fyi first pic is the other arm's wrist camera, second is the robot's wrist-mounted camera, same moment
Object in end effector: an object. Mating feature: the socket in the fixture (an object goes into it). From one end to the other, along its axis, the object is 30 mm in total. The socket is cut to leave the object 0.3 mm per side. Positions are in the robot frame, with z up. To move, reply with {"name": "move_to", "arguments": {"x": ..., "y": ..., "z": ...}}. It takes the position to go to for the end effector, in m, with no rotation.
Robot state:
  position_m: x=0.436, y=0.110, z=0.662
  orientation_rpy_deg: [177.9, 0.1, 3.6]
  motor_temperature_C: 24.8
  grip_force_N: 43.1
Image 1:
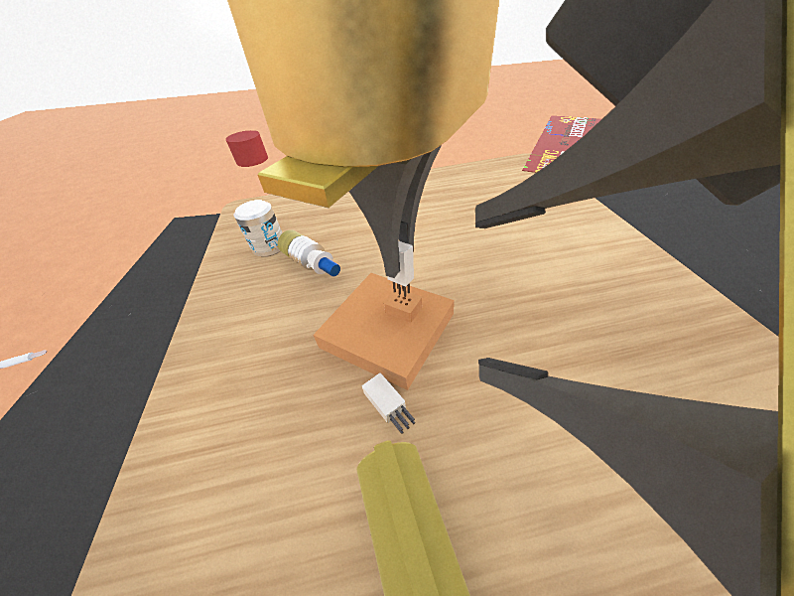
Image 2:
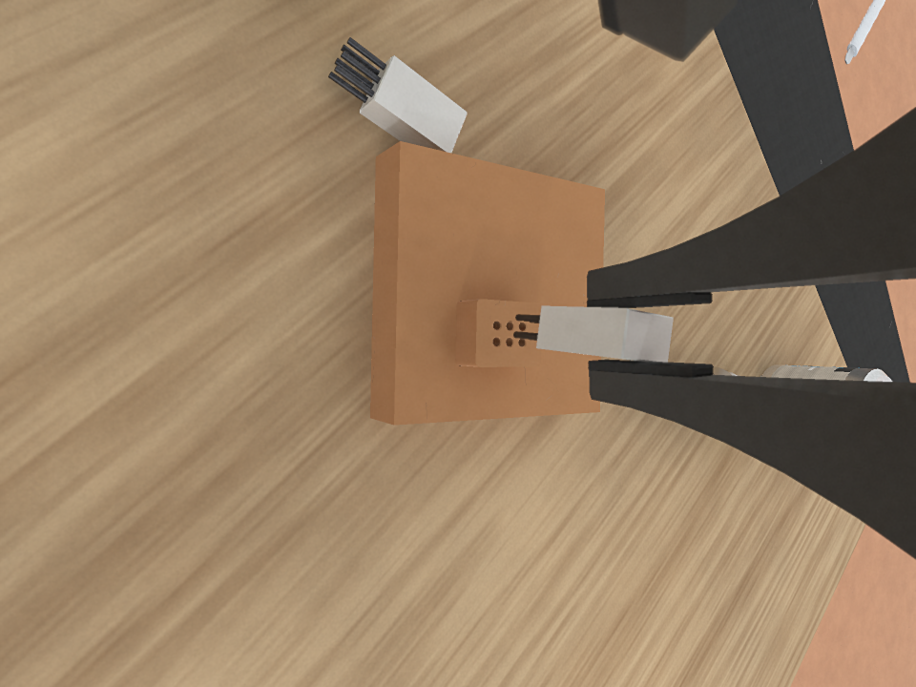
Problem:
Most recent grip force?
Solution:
43.1 N
